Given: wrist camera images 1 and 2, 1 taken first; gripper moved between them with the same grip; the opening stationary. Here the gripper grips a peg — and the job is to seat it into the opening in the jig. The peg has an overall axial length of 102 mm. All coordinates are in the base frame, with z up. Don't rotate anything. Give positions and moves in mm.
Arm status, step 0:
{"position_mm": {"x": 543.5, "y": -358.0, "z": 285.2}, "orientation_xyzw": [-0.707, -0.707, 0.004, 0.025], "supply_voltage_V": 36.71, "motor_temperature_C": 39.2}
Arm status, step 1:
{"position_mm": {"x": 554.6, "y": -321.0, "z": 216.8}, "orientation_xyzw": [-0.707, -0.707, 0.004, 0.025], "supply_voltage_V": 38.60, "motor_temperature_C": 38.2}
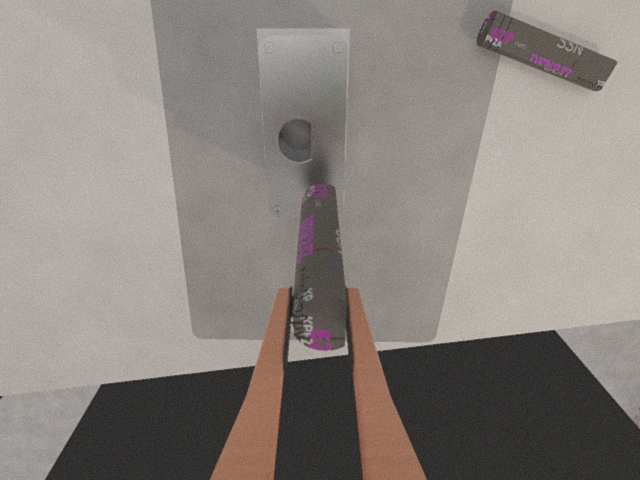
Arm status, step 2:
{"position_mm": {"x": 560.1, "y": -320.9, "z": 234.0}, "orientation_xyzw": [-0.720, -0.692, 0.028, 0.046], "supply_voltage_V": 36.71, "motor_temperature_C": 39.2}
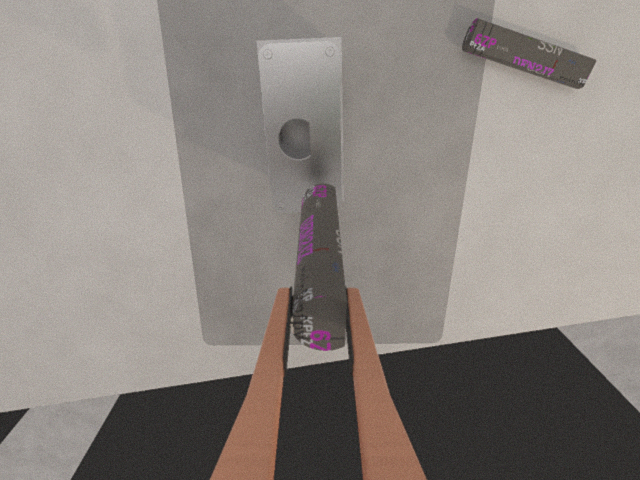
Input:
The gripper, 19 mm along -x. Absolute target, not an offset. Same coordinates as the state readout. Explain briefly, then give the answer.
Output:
Now at {"x": 560.1, "y": -320.9, "z": 234.0}
Move by {"x": -19.0, "y": 0.0, "z": 0.0}
x: 560.1 - 19.0 = 541.1
y: -320.9 + 0.0 = -320.9
z: 234.0 + 0.0 = 234.0
=> {"x": 541.1, "y": -320.9, "z": 234.0}
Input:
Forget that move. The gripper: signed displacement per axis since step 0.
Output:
{"x": 16.6, "y": 37.1, "z": -51.2}
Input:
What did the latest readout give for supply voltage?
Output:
36.71 V
